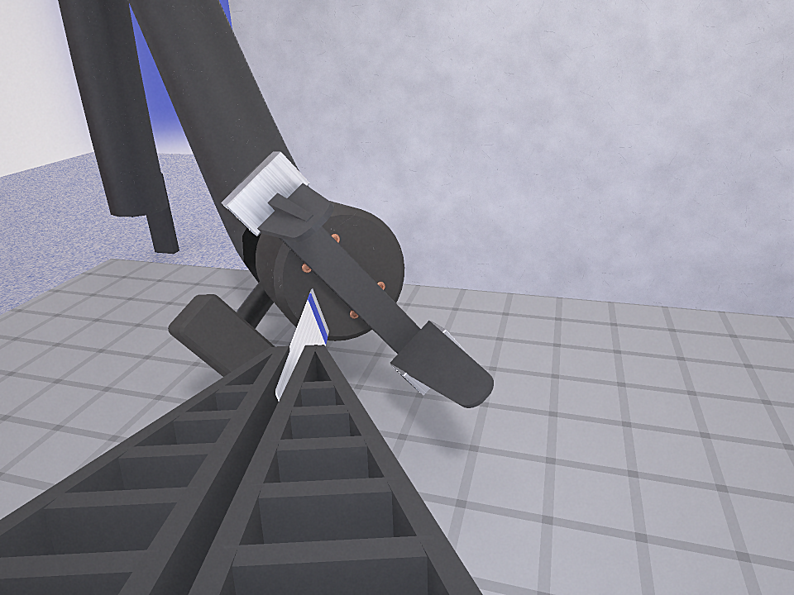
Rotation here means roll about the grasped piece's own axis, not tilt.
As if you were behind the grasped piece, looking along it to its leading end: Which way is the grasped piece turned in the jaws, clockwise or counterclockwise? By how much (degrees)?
16 degrees counterclockwise
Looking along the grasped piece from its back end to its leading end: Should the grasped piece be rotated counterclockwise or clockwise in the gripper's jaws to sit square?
Clockwise
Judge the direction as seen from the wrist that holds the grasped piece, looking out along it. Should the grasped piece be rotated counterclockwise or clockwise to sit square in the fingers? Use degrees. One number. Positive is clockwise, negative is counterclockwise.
16
